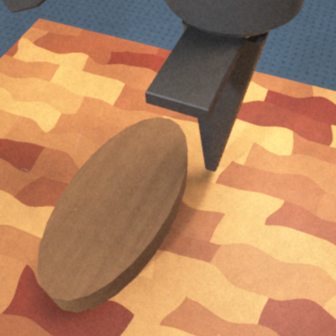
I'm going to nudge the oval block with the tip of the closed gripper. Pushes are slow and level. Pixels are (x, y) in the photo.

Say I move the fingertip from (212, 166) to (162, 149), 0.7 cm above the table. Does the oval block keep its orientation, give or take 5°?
No

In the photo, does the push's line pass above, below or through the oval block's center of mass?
Above it

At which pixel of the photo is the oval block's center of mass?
(121, 204)

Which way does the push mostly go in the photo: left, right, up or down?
left
